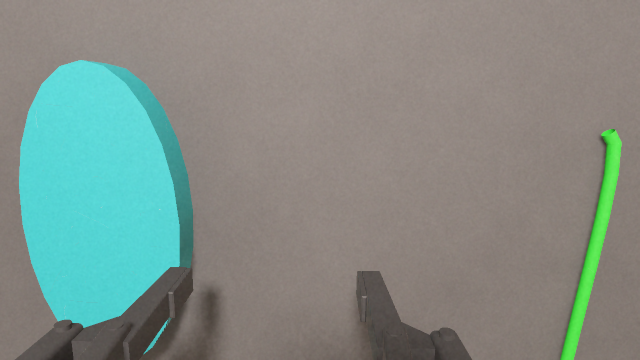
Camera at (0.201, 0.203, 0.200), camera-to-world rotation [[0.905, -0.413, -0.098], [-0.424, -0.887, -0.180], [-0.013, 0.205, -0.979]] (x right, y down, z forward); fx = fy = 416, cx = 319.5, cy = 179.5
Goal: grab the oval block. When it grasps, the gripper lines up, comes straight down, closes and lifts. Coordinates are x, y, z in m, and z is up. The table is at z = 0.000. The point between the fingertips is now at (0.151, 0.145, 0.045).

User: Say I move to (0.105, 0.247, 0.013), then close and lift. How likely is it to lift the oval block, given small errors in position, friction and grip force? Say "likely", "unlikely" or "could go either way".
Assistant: could go either way

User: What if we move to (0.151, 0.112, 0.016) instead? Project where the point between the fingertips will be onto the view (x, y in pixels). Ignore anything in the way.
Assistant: (311, 311)

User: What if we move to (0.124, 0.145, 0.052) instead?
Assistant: (210, 315)

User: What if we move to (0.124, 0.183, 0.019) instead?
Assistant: (192, 207)

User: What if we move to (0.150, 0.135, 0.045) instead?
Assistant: (283, 301)
